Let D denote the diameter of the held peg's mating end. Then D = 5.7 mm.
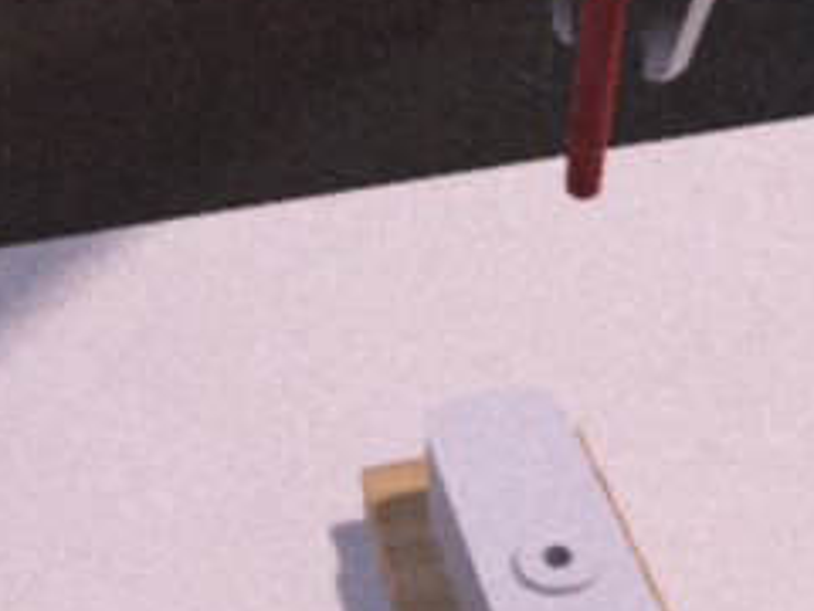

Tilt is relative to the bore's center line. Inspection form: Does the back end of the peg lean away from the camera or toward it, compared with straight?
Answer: The back end leans 2.9° toward the camera.

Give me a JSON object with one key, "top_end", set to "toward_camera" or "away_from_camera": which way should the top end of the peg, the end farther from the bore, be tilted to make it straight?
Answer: {"top_end": "away_from_camera"}

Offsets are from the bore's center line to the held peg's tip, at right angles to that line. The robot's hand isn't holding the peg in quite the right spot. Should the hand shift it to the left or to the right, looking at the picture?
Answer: It should shift it to the left.

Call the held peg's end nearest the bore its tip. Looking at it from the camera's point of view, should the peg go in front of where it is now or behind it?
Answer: front

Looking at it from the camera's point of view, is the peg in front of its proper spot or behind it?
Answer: behind
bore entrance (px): [557, 556]
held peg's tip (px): [582, 192]
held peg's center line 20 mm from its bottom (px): [595, 76]
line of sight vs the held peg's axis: 54.2 degrees
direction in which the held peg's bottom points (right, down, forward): [-0.07, 0.67, 0.74]
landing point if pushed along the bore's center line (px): [564, 549]
